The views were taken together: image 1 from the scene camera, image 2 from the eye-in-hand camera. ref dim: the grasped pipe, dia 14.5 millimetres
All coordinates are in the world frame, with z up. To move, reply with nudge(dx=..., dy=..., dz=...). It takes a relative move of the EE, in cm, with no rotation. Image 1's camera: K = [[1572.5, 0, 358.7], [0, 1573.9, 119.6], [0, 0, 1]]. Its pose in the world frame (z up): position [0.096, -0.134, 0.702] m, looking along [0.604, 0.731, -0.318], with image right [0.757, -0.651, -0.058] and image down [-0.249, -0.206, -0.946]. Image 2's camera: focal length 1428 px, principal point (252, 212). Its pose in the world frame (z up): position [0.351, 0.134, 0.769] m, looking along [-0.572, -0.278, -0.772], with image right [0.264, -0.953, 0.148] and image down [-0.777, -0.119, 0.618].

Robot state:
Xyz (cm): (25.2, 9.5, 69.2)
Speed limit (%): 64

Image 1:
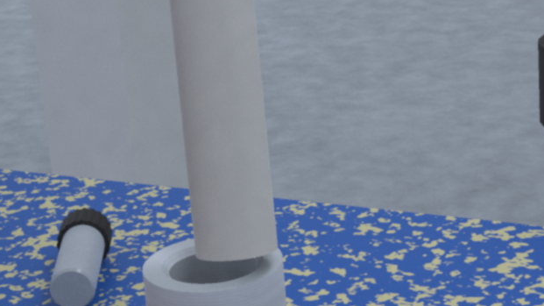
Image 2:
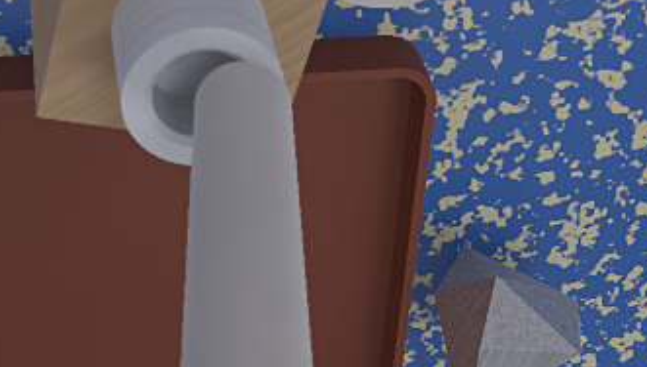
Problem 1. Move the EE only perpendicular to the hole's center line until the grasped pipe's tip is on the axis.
nudge(dx=-0.2, dy=0.5, dz=0.0)
